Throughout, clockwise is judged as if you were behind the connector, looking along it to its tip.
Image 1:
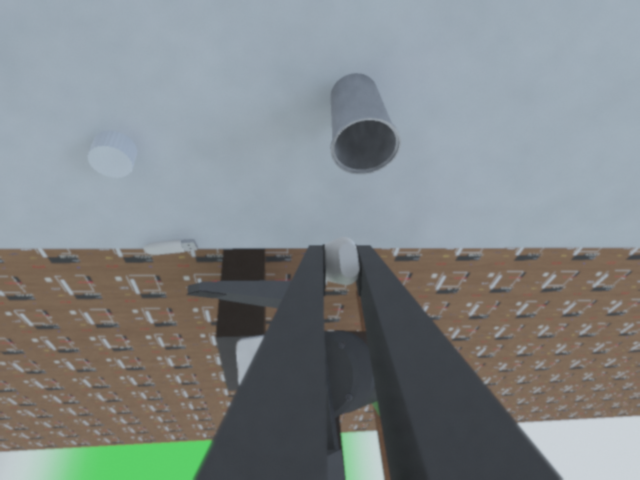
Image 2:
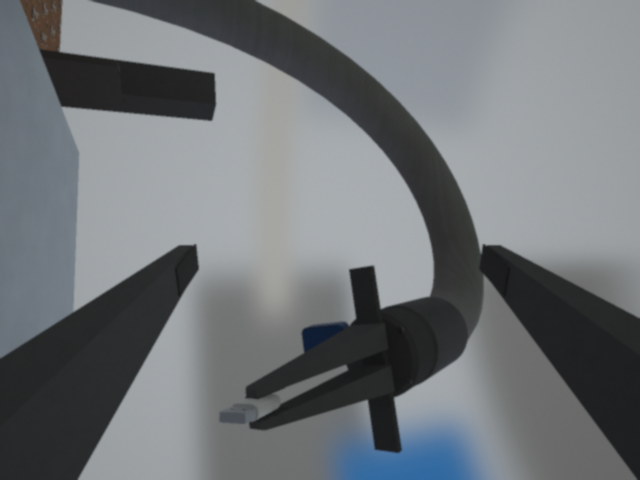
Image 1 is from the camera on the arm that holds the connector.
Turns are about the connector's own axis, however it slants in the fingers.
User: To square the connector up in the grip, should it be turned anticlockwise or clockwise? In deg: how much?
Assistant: clockwise, 6°
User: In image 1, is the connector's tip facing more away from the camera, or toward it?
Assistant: away
